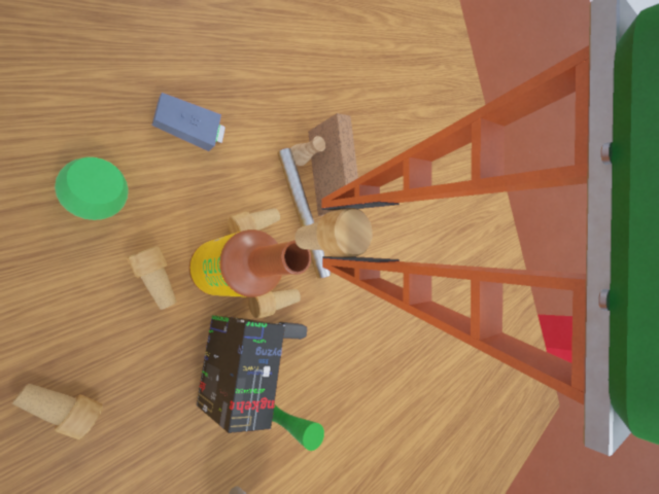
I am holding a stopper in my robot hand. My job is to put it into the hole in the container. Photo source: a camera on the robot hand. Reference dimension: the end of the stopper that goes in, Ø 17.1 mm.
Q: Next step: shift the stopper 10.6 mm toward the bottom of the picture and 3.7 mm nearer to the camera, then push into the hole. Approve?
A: No. Tilt the stopper's tail end 3° toward the top of the picture, pivoting on its leading end. Then make that move, and push it straight in.
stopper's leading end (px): x=304, y=237
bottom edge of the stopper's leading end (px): x=305, y=248
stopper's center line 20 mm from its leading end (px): x=323, y=235
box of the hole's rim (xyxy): [284, 242, 309, 271]
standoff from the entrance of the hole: 5.6 mm
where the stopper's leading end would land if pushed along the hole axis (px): x=299, y=238
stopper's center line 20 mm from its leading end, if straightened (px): x=324, y=233
